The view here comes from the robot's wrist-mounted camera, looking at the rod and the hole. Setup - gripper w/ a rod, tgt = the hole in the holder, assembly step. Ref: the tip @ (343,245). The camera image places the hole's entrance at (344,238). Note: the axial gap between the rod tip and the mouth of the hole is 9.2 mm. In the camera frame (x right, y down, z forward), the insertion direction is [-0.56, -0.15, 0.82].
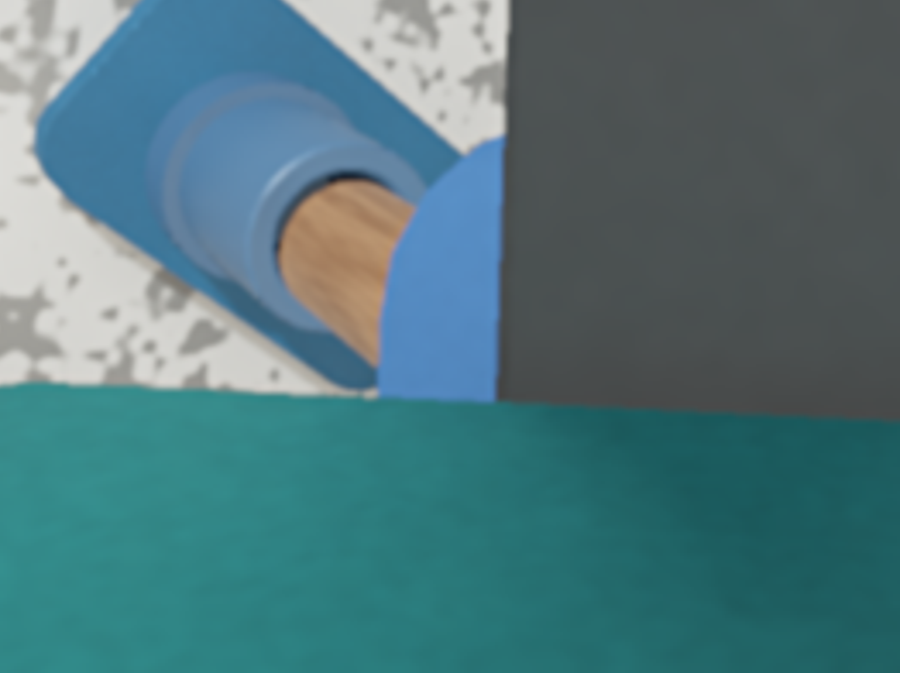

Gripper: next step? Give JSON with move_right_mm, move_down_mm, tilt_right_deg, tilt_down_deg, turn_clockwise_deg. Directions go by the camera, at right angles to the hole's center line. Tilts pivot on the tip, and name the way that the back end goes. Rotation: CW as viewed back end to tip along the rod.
{"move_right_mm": 3.5, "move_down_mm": 2.4, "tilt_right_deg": 0, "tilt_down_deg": 0, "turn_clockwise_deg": 0}
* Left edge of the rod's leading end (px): (288,255)
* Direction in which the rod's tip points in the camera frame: [-0.56, -0.14, 0.81]
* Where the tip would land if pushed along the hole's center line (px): (314,224)
